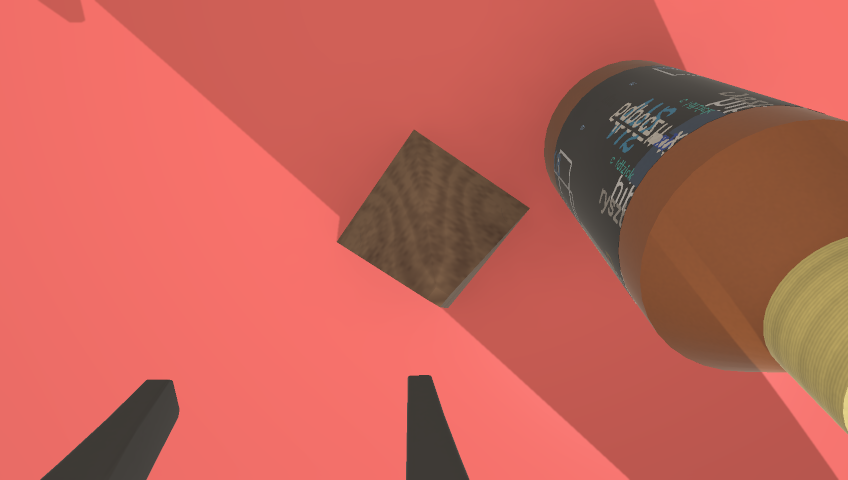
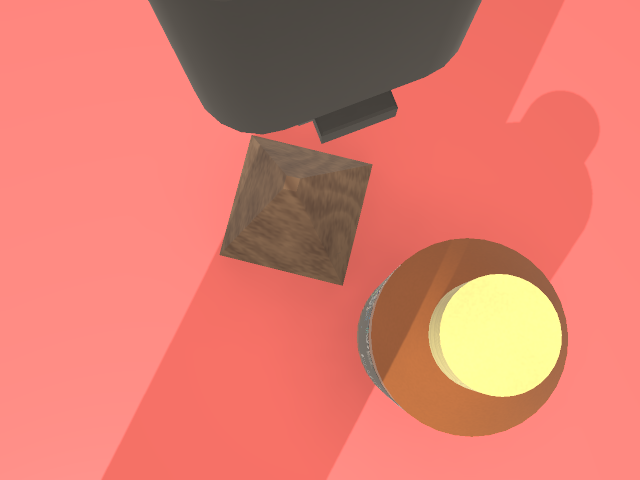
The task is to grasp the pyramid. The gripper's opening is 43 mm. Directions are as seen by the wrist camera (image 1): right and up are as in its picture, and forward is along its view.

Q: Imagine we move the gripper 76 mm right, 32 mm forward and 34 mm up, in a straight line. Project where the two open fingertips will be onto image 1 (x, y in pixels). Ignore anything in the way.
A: [547, 220] and [723, 217]

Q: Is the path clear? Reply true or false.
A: false
